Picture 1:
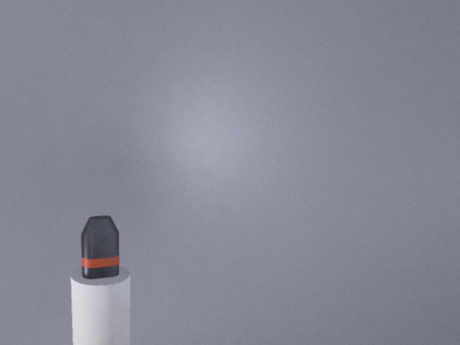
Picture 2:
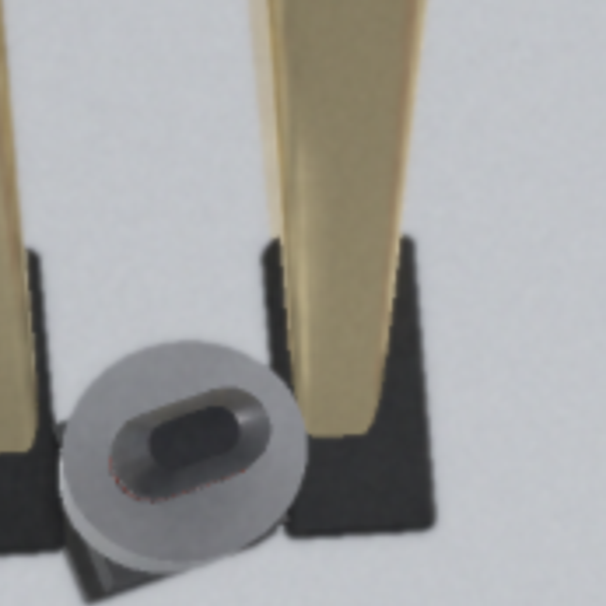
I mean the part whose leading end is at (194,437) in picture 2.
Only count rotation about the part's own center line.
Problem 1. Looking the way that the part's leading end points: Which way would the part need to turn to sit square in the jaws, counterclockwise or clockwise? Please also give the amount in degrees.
Counterclockwise, 16.5 deg

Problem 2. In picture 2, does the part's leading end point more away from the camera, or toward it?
Toward

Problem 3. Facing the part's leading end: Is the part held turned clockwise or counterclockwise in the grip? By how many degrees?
Counterclockwise, 16.5 deg
